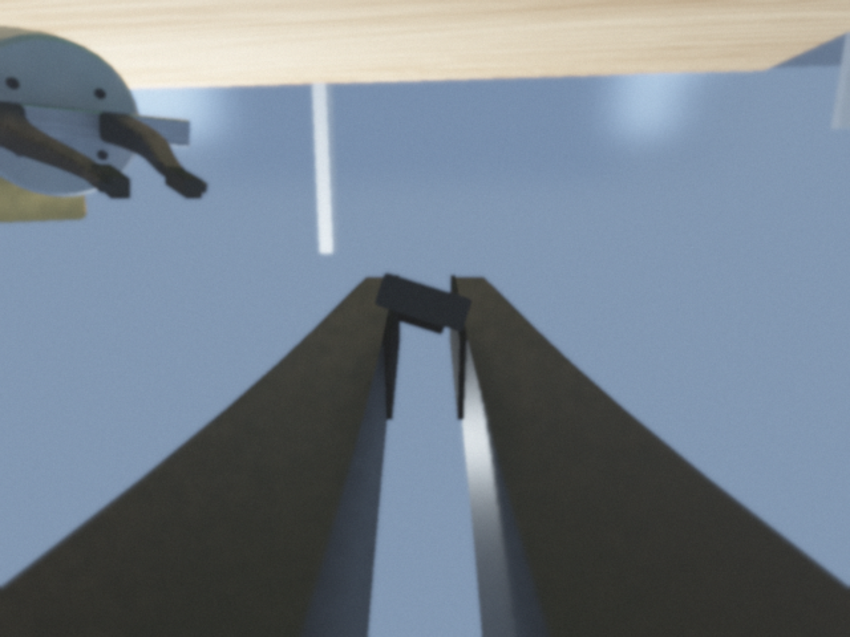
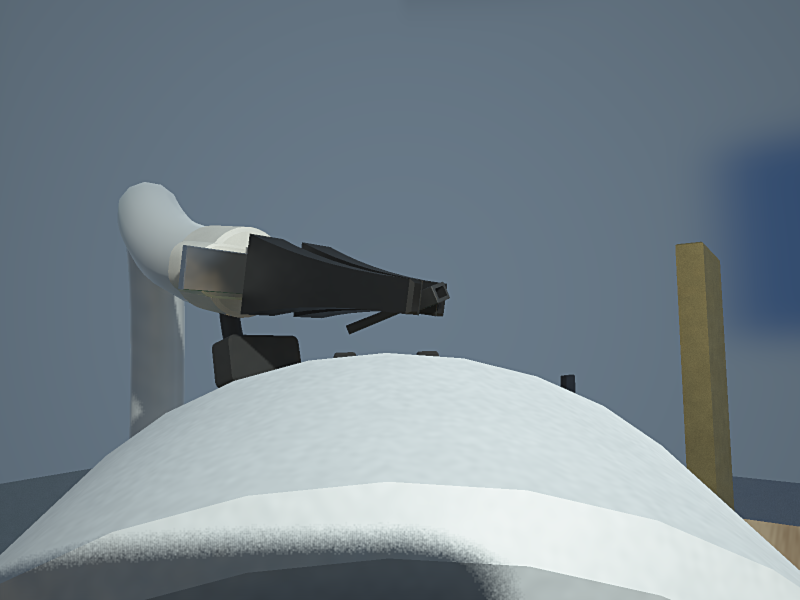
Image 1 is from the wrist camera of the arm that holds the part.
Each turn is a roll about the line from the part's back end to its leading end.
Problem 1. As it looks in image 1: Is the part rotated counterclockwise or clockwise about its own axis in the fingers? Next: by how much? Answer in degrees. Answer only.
clockwise, 18 deg
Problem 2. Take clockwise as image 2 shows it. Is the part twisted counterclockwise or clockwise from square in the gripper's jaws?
counterclockwise
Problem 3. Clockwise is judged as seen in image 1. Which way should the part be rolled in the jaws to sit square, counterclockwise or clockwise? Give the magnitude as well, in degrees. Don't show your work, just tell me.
counterclockwise, 18 deg
